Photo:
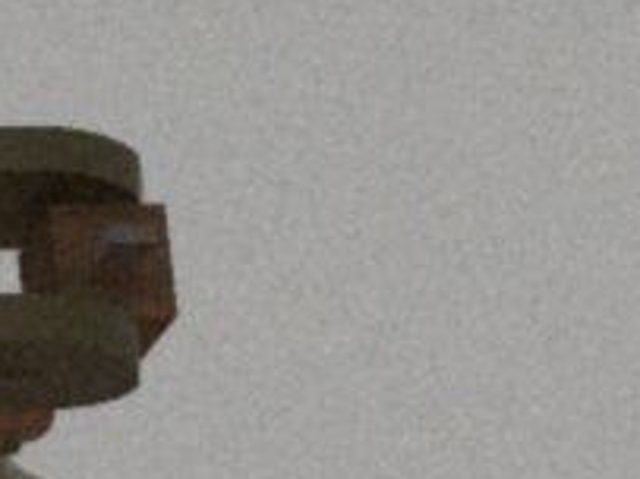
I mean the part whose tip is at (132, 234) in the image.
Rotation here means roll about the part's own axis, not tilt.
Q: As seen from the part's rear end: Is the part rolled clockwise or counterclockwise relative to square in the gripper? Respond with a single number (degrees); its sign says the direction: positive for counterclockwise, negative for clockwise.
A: -7

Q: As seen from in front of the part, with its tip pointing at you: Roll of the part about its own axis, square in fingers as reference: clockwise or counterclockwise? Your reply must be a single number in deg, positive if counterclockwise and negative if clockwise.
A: 7
